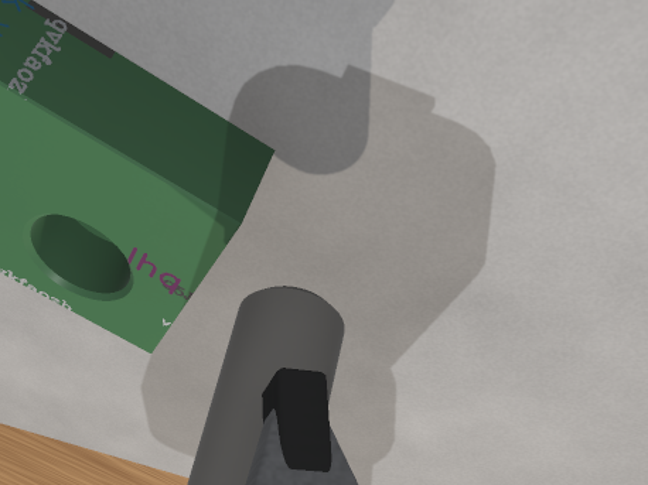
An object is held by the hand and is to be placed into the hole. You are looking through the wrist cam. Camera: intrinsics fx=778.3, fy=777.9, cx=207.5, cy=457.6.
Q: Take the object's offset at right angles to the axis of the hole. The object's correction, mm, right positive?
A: -40.3 mm
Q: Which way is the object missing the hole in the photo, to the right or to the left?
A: It's missing it to the right.
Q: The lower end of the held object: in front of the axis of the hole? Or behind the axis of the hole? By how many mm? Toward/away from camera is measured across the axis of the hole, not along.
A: 16.9 mm in front
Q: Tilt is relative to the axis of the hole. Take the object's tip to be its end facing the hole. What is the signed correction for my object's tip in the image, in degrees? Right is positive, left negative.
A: 6°
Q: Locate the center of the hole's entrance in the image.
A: (78, 260)
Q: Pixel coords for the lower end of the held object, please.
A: (293, 313)
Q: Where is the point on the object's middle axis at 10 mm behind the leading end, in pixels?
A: (281, 359)
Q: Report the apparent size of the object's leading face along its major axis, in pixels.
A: 85
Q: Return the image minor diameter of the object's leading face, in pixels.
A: 50
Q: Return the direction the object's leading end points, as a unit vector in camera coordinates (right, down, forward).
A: [0.25, -0.88, 0.40]
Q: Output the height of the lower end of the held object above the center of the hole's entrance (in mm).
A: 0.9
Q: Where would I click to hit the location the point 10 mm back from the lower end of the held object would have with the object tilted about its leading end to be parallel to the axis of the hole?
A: (276, 357)
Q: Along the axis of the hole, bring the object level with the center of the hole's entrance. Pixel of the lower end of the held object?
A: (294, 309)
